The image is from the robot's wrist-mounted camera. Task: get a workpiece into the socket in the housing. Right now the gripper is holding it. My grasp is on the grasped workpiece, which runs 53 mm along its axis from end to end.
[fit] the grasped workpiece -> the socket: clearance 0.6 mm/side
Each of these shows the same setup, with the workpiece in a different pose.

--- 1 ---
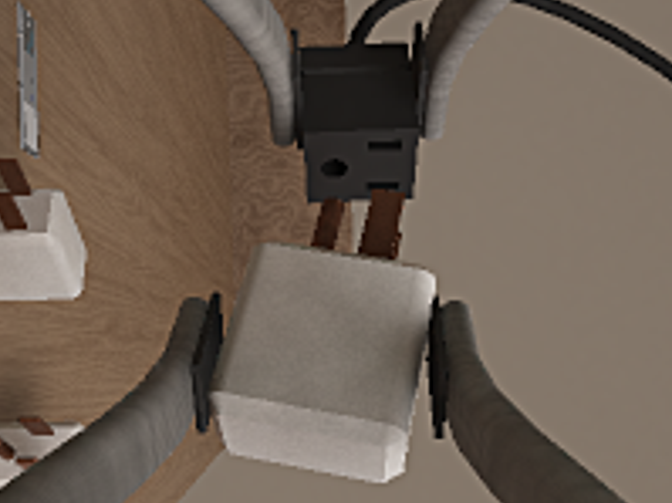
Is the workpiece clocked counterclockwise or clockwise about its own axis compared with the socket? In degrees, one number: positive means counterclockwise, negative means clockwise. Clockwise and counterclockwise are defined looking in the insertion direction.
0.0
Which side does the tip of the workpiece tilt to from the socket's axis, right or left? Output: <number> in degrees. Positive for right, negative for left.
+15.1

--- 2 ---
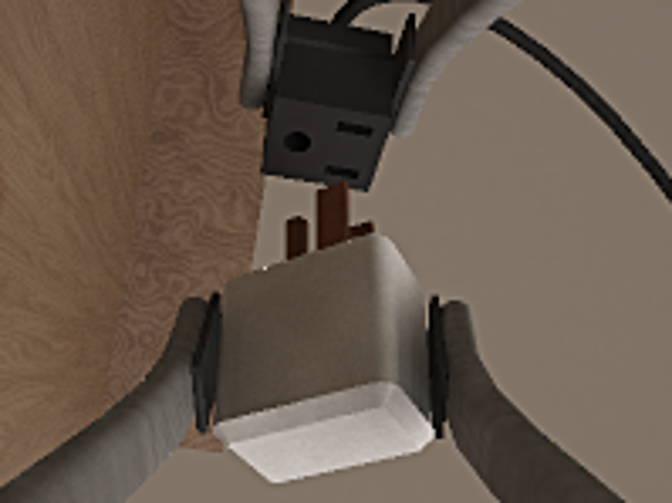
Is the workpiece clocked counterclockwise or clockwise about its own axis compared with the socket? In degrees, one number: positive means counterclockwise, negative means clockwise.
+37.4
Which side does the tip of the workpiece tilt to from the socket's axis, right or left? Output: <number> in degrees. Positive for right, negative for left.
-2.5

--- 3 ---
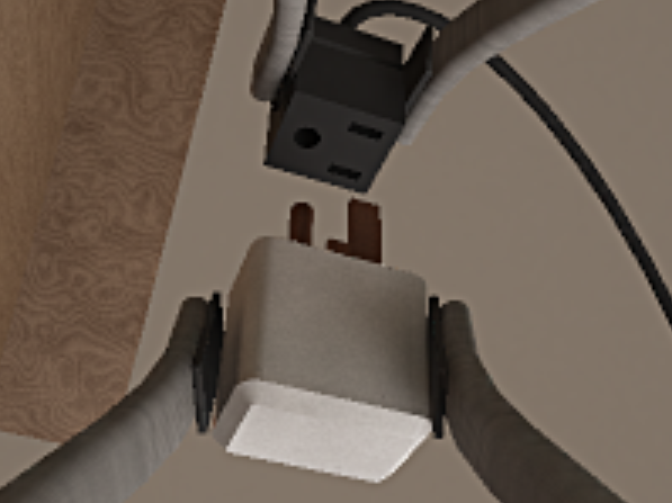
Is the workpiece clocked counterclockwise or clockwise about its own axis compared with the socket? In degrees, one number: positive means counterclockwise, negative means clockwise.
0.0
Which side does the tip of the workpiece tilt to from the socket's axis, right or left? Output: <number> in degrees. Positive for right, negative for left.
-0.1

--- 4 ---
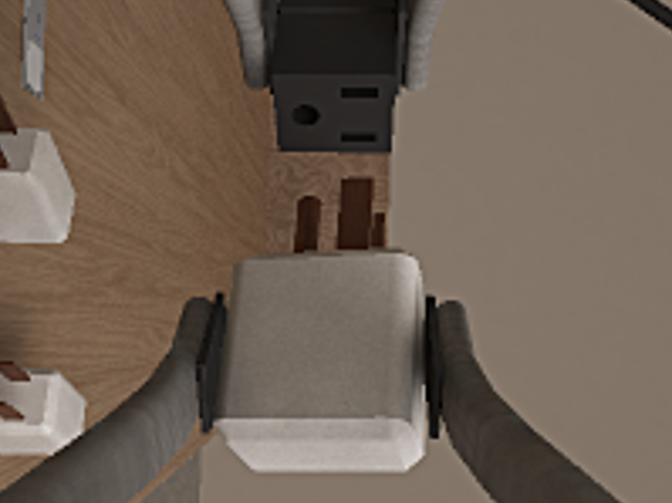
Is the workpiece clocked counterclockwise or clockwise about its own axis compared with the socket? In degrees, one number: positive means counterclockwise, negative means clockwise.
+11.1
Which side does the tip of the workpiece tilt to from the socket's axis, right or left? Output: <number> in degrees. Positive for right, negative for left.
+2.3

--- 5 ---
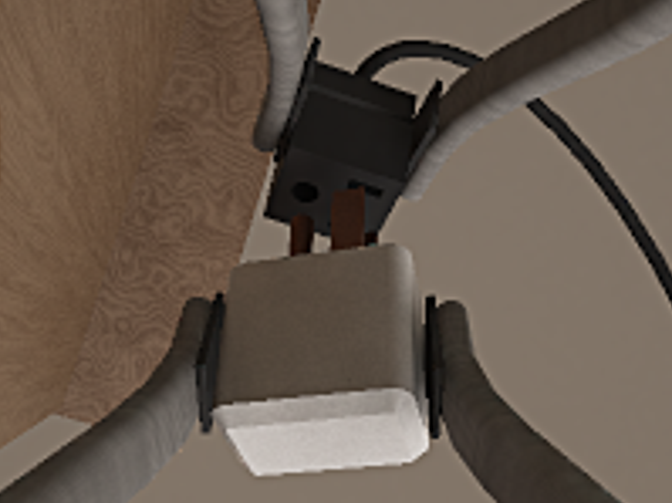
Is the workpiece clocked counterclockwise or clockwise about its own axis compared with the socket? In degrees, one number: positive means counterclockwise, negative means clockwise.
+31.0
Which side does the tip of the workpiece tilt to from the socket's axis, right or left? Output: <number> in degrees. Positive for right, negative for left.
-5.9

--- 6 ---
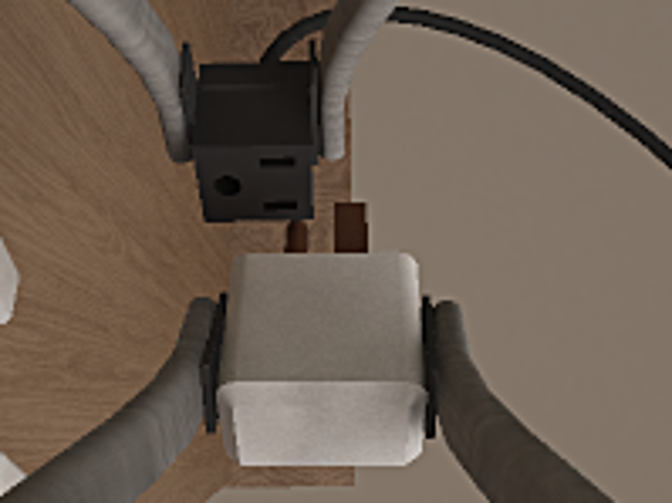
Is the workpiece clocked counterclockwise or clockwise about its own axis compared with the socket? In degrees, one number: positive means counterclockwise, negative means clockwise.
0.0
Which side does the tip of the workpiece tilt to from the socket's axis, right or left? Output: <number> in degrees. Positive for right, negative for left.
+1.8

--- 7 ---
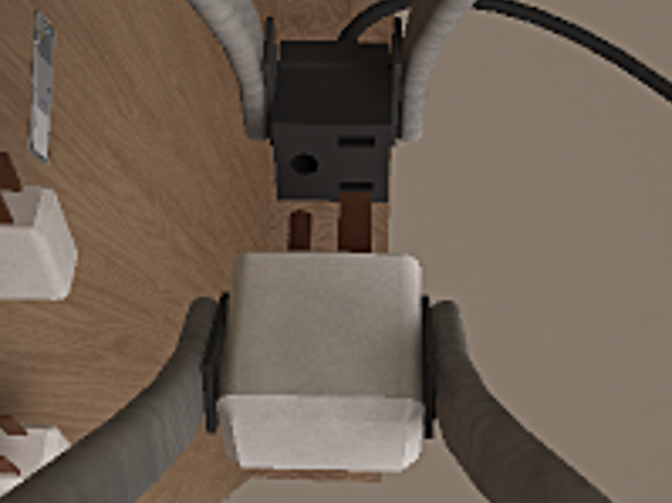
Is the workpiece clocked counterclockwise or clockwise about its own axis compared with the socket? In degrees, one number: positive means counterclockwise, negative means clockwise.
0.0
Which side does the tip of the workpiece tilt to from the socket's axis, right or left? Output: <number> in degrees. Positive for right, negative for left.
0.0
